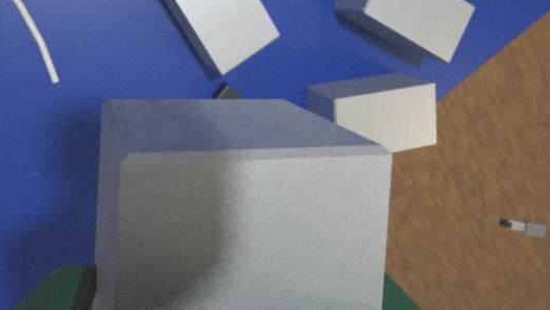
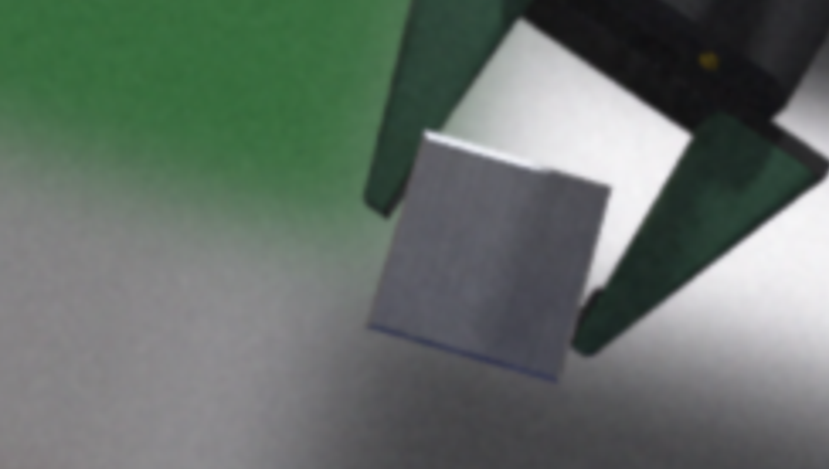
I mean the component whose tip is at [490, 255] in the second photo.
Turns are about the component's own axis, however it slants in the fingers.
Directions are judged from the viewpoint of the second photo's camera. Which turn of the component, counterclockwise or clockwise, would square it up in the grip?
clockwise
